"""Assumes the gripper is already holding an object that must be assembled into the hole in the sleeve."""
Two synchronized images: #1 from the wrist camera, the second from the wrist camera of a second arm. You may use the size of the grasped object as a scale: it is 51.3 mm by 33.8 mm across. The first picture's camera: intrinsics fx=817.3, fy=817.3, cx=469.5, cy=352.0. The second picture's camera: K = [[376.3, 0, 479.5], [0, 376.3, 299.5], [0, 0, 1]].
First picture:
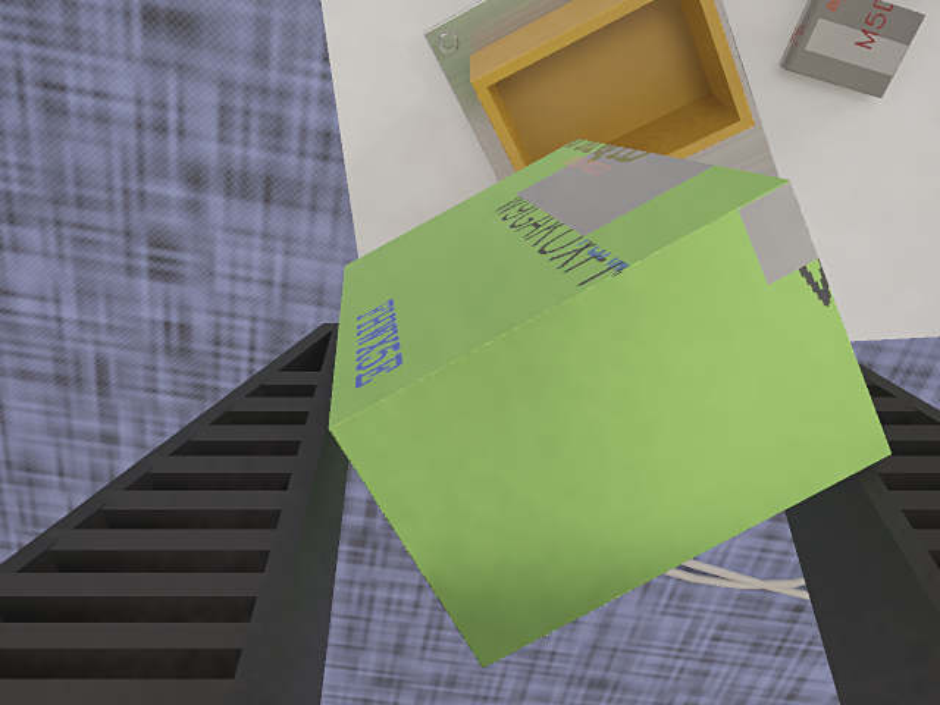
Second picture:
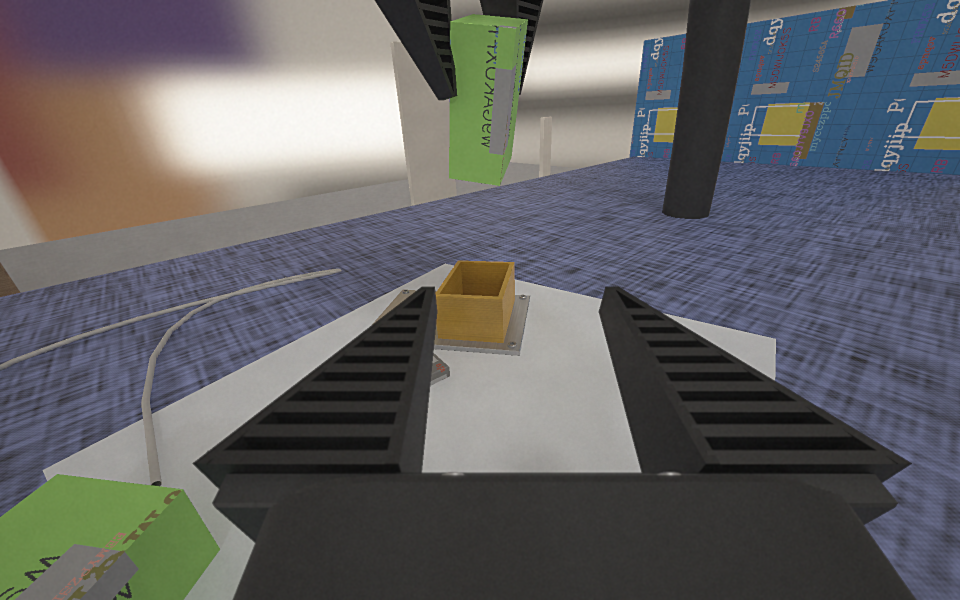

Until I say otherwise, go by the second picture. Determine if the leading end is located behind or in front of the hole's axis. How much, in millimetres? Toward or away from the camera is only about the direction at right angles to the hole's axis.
Behind, 35.3 mm
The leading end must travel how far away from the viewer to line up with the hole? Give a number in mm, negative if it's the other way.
-35.3
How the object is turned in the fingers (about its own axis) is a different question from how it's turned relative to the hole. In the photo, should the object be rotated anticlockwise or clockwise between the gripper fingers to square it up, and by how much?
It should be rotated 28° clockwise between the fingers.
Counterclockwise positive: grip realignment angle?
-28°
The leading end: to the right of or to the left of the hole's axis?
Right
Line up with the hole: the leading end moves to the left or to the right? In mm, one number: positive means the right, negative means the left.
-7.2
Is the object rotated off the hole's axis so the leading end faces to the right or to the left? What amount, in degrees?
Left, 6°
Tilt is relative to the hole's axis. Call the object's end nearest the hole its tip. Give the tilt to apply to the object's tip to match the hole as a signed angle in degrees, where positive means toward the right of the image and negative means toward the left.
+6°
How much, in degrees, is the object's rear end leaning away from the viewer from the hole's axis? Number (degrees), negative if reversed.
-14
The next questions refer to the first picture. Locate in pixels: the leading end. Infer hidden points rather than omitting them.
(499, 277)
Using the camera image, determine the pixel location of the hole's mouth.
(614, 104)
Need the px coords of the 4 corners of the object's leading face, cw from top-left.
(344, 265), (577, 138), (645, 288), (427, 405)
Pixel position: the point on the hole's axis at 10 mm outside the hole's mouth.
(621, 114)
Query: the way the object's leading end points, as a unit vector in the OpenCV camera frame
[-0.13, -0.30, 0.95]
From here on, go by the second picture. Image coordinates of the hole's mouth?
(477, 277)
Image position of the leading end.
(482, 167)
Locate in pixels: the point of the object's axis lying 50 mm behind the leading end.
(487, 86)
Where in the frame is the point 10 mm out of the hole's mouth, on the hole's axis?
(476, 263)
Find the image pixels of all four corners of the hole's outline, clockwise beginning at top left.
(460, 261), (509, 263), (498, 296), (439, 293)
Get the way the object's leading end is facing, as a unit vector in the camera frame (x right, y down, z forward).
[-0.06, 0.75, 0.66]
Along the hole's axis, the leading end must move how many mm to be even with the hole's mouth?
67.9 mm
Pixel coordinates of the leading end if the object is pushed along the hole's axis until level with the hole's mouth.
(486, 258)
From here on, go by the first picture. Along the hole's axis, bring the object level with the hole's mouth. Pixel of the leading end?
(491, 166)
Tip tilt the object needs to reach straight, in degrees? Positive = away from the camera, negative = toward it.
-11°
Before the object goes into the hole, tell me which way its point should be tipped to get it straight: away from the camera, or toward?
Toward
